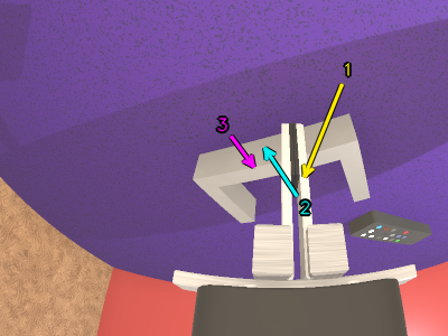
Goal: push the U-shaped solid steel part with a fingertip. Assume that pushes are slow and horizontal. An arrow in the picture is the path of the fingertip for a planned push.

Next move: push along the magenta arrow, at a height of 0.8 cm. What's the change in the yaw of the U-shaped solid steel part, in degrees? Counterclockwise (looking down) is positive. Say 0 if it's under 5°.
15
